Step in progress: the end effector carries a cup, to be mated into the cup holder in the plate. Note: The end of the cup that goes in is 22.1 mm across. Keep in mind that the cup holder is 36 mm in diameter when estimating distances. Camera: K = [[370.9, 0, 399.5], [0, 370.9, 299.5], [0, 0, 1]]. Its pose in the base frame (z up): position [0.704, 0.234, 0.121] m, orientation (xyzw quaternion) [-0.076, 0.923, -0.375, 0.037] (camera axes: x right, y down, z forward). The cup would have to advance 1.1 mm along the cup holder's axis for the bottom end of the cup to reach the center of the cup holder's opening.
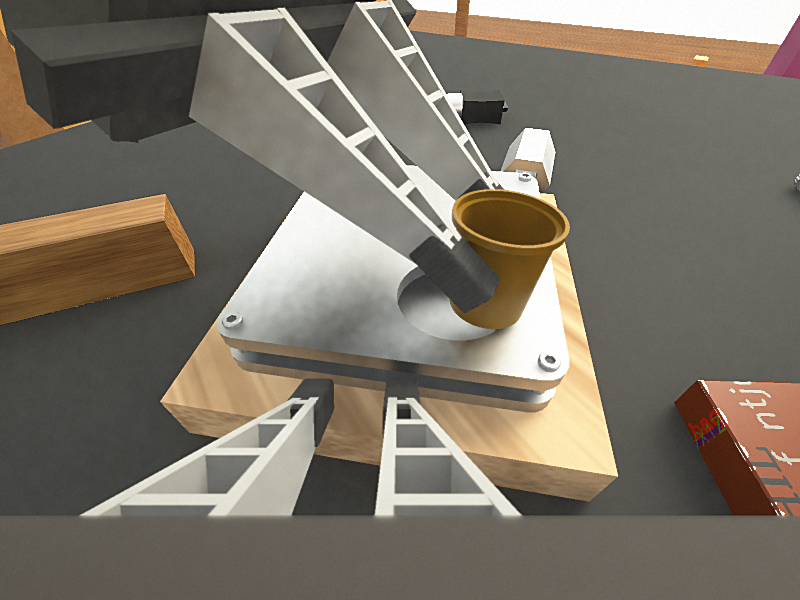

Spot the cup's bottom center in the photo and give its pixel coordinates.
(485, 302)

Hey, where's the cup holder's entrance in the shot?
(453, 295)

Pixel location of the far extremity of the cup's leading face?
(488, 280)

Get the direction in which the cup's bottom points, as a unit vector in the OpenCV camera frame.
[-0.05, 0.74, 0.67]

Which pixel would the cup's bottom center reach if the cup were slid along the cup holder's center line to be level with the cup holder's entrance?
(485, 305)

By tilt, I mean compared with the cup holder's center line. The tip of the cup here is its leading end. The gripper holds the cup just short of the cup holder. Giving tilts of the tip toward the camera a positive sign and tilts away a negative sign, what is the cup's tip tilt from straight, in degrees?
+4°

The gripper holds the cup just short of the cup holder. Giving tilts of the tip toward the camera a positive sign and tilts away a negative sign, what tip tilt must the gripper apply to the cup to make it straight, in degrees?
-4°

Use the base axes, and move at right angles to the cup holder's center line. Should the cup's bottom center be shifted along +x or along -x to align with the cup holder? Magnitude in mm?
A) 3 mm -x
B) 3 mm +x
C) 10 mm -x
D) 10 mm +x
D

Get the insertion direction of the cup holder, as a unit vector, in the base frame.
[0.00, 0.00, -1.00]

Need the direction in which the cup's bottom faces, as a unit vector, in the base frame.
[0.05, 0.07, -1.00]

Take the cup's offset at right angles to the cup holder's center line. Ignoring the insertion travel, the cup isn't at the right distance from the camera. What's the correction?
Move it farther from the camera.

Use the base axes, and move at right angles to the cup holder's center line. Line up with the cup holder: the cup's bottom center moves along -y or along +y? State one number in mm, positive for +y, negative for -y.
-3

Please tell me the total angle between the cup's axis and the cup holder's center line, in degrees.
5 degrees
